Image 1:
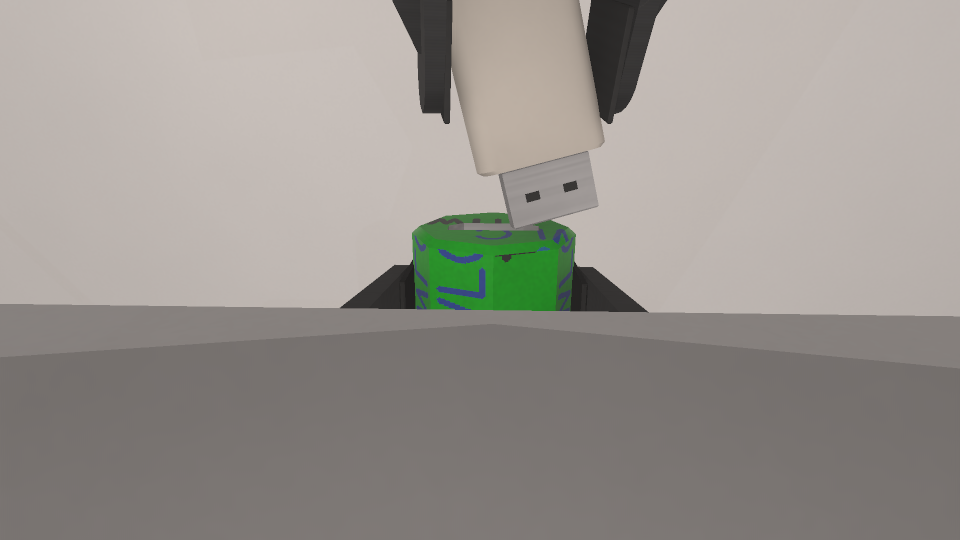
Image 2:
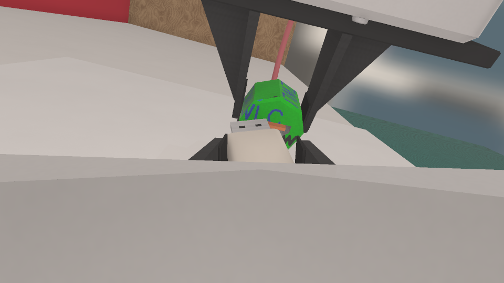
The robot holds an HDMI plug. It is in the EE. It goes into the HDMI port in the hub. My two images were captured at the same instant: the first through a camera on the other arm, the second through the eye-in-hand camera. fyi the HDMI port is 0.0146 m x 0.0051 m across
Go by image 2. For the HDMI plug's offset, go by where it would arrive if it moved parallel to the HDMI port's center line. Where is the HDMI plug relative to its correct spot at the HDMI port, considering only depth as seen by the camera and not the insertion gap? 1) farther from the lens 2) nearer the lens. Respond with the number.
2
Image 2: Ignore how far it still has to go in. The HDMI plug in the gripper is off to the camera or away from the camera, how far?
To the camera, 2.0 mm.
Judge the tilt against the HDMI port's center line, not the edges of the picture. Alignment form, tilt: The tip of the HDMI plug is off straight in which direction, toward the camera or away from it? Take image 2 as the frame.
The tip is off straight by 6° toward the camera.
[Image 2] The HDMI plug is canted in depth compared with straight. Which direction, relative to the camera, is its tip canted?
Toward the camera
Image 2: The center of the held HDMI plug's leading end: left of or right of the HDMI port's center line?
left
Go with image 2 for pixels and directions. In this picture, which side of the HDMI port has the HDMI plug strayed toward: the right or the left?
It has strayed toward the left.
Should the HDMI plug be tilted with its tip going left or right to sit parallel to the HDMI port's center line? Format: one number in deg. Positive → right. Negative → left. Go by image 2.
+13
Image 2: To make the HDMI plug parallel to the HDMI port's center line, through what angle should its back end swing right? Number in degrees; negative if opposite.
-13
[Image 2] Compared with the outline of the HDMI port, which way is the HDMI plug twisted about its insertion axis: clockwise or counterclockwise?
It's twisted counterclockwise.
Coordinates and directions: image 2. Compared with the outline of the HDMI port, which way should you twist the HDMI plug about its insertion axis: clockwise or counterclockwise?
Twist it clockwise.
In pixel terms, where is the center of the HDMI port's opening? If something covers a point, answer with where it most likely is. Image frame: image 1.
[493, 226]
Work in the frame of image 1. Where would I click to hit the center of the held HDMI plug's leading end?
[552, 216]
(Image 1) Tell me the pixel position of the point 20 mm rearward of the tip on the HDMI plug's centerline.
[525, 89]
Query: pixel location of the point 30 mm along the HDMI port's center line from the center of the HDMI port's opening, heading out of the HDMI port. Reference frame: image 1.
[495, 23]
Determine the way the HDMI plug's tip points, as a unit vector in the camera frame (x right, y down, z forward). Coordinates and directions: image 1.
[0.24, 0.94, 0.24]
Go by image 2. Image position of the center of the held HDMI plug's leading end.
[248, 124]
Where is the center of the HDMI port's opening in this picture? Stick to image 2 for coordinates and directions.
[271, 127]
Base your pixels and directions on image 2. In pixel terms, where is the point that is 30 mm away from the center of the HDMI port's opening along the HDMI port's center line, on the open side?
[273, 176]
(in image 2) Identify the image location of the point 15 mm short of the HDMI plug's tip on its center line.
[255, 148]
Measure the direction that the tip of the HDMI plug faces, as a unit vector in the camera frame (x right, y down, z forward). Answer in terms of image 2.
[-0.18, -0.61, 0.77]
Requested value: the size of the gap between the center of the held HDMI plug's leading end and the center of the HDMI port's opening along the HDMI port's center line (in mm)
1.7
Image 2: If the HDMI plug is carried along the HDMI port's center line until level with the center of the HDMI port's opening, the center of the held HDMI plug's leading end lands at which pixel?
[248, 122]
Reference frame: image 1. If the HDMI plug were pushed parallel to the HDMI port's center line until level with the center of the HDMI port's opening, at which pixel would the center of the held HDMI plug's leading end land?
[552, 227]
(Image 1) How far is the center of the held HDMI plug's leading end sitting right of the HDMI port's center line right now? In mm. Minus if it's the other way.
+9.5
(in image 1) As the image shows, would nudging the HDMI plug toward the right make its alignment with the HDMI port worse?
Yes
